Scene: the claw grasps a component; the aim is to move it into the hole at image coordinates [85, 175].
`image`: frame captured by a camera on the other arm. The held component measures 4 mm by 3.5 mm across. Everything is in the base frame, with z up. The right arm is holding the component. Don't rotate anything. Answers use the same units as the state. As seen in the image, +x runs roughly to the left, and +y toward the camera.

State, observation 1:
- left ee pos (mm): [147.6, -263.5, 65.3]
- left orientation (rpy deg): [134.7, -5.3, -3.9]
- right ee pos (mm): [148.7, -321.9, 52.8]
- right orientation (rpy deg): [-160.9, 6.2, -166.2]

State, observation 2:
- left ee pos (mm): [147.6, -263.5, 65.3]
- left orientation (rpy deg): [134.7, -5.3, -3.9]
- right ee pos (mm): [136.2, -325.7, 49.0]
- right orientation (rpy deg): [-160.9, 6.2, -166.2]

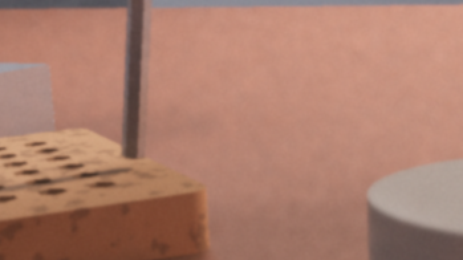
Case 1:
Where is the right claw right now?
[136.2, -325.7, 49.0]
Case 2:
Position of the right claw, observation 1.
[148.7, -321.9, 52.8]
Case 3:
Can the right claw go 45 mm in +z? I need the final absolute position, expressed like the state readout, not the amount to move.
[136.2, -325.7, 94.0]
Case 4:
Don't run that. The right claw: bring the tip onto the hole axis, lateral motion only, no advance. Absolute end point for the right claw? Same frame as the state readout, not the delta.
[144.3, -323.5, 49.0]
